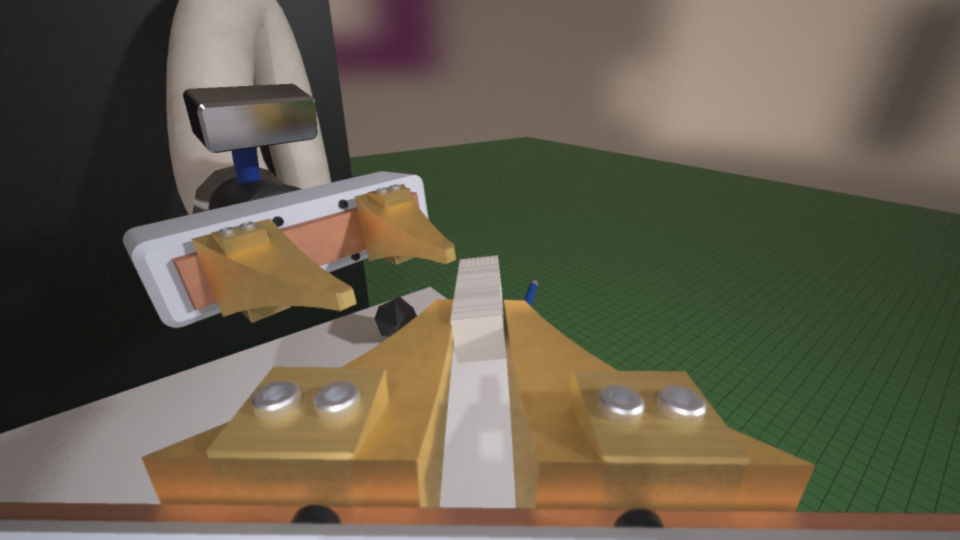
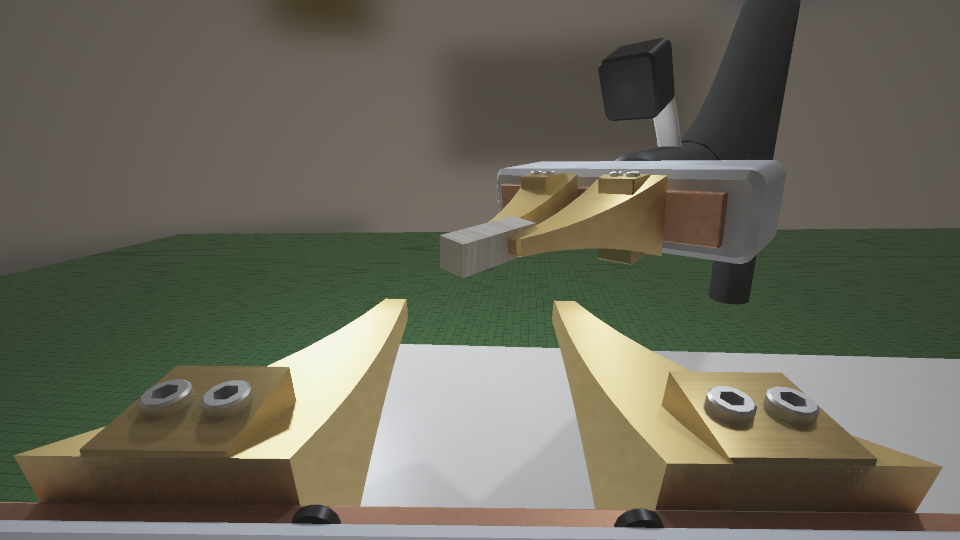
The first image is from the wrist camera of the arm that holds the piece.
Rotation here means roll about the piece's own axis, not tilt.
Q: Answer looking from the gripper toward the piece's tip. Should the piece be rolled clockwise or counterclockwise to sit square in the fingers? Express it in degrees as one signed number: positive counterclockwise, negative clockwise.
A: -7

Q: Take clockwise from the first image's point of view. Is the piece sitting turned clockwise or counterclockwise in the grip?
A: Counterclockwise

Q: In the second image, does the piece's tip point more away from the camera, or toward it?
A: Toward

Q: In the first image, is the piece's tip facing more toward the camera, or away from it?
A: Away

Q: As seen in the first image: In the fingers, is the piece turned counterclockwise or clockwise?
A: Counterclockwise

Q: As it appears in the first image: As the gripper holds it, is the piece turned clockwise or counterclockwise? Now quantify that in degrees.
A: 7 degrees counterclockwise
